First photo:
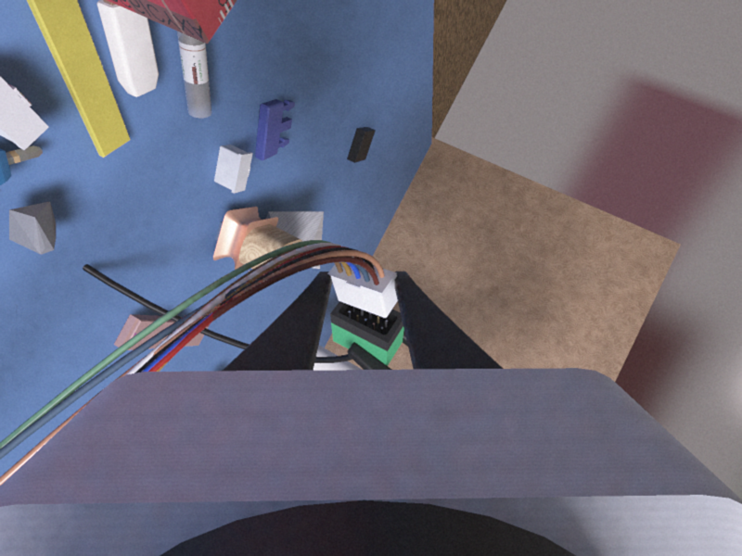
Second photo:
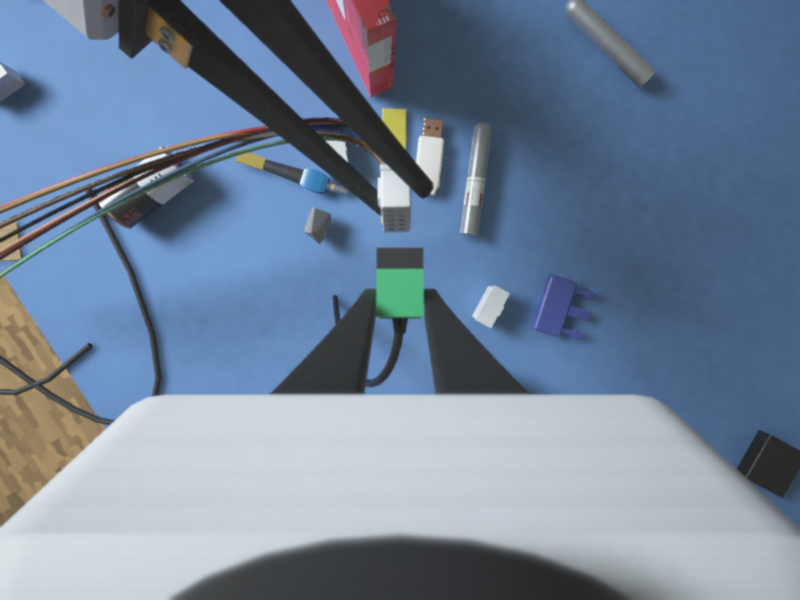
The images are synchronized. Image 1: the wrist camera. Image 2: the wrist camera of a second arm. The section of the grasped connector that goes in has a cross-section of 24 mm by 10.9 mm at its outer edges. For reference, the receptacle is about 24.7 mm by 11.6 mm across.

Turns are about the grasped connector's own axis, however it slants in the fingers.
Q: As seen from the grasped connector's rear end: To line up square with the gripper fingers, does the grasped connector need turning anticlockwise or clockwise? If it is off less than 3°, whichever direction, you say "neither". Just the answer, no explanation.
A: anticlockwise
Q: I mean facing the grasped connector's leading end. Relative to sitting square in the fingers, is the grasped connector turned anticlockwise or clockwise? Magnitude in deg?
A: anticlockwise, 31.5°
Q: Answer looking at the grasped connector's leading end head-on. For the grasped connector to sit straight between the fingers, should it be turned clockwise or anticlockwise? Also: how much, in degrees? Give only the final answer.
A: clockwise, 31.5°
